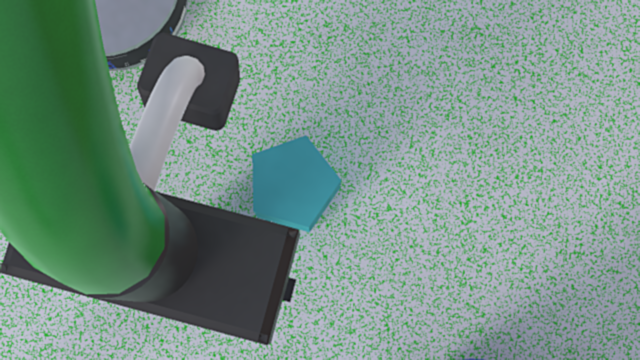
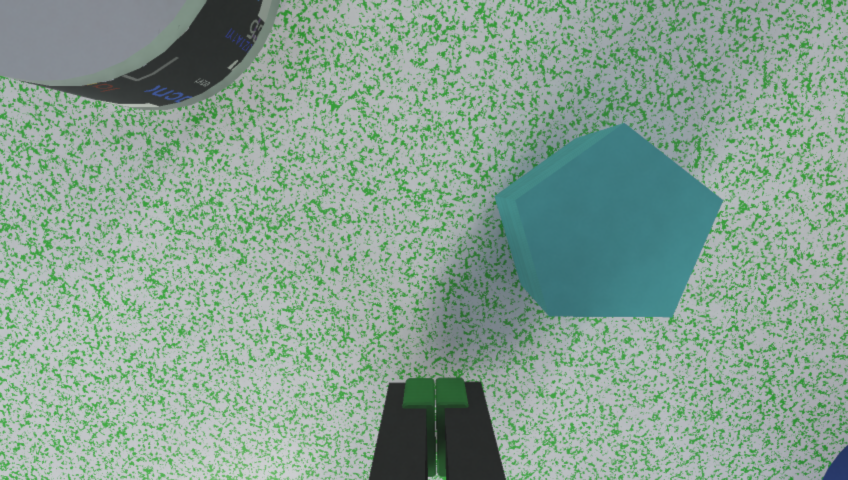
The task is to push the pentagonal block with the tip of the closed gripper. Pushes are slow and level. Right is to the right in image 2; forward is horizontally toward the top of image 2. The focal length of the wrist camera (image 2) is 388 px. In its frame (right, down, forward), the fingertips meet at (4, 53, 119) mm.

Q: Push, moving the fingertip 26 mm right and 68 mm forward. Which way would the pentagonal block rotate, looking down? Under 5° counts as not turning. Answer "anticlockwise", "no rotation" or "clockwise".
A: clockwise

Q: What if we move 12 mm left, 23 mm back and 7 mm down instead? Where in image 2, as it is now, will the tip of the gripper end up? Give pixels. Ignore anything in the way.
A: (397, 461)
